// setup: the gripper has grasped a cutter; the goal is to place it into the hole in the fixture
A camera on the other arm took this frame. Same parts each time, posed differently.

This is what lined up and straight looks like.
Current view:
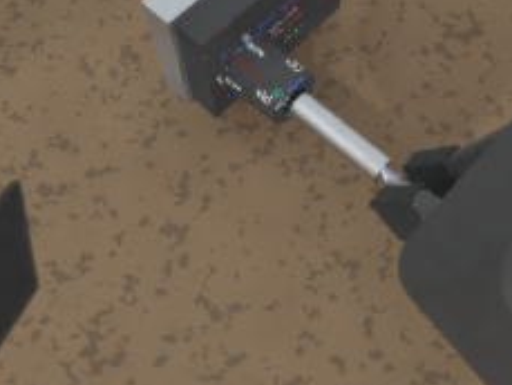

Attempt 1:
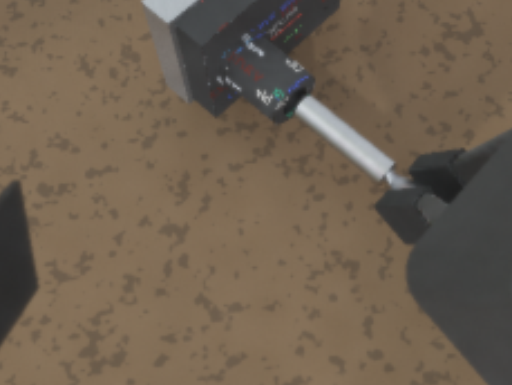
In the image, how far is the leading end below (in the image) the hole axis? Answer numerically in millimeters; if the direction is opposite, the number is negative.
-0.2

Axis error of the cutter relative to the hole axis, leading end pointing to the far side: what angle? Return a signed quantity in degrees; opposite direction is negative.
0

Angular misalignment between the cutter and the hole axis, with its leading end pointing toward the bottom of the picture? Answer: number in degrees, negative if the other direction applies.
0

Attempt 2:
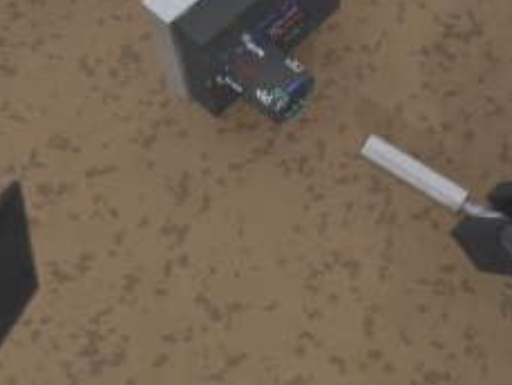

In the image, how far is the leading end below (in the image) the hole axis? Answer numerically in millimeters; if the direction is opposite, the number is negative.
-3.2

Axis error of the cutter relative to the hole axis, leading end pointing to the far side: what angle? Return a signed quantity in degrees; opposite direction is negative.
-3

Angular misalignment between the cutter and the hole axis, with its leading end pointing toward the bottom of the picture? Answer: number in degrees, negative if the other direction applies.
7

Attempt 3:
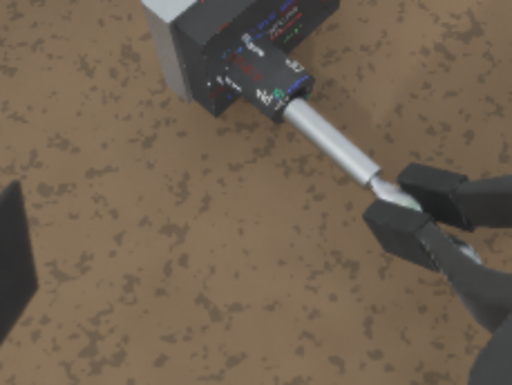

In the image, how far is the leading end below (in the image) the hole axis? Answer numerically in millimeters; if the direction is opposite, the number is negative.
2.8

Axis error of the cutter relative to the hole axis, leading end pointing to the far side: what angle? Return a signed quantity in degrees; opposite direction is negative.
3

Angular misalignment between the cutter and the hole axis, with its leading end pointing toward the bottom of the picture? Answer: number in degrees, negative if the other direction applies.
-2
